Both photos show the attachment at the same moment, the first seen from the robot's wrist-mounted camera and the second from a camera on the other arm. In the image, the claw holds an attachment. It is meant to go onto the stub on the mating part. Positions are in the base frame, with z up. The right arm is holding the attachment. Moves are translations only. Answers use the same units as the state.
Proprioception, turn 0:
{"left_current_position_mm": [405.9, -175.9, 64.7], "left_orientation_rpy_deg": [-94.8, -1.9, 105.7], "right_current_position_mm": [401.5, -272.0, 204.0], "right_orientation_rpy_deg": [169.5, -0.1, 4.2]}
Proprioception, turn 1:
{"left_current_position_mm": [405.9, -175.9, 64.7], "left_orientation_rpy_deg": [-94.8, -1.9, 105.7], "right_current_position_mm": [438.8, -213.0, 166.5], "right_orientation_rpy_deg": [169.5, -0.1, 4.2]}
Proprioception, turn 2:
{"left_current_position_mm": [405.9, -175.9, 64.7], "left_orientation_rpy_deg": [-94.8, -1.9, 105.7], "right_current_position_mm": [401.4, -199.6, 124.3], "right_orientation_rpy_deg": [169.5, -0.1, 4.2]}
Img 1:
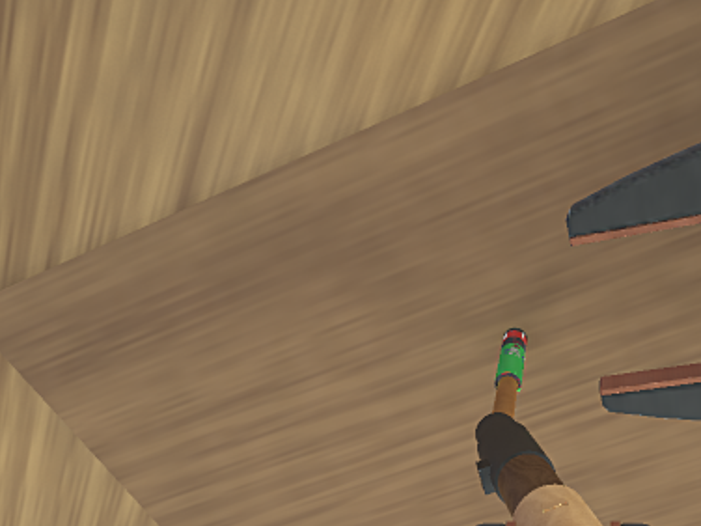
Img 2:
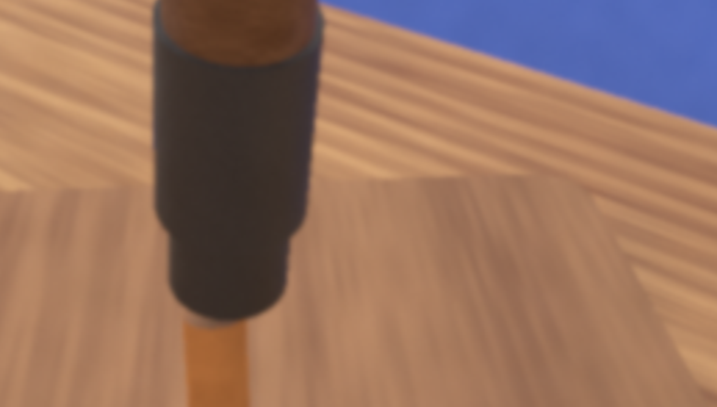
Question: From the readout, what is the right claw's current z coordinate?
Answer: 124.3 mm
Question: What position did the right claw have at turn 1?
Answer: [438.8, -213.0, 166.5]
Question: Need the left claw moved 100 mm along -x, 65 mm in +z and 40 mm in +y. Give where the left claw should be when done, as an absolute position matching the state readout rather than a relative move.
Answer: [305.9, -135.9, 129.7]
